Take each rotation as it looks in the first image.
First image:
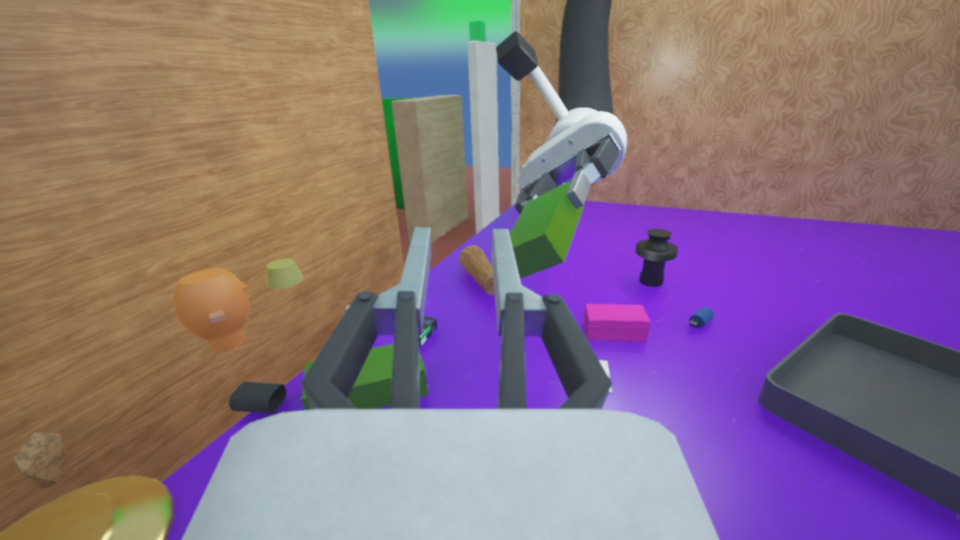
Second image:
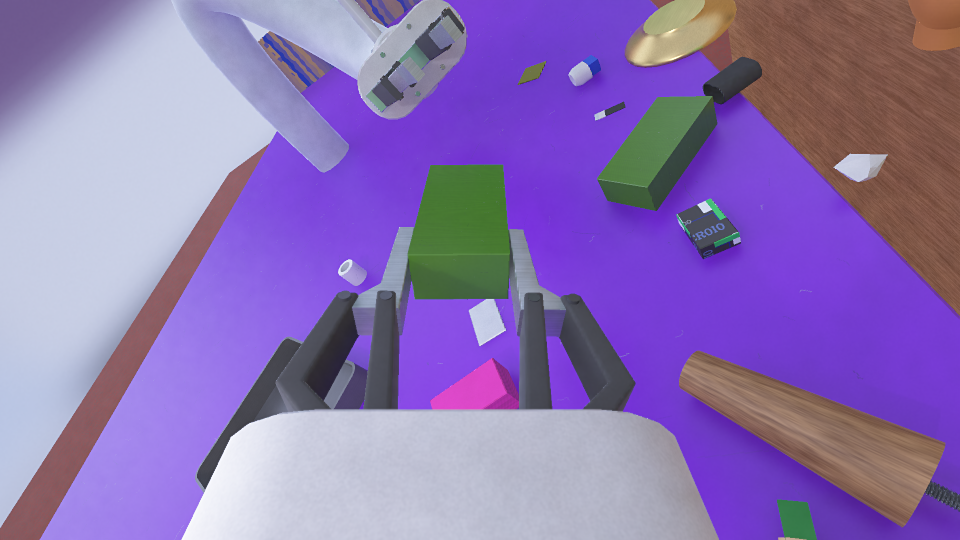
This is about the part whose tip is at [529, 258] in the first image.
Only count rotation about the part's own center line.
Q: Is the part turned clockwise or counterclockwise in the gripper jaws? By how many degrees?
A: Clockwise, 3°

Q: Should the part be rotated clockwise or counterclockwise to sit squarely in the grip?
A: Counterclockwise
